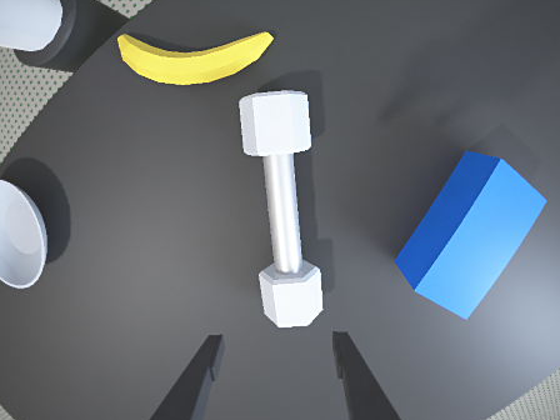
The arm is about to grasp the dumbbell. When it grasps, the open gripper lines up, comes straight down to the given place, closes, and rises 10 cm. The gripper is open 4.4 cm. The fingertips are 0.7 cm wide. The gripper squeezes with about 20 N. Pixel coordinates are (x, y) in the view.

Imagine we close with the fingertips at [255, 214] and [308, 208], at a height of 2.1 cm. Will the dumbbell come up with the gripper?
Yes
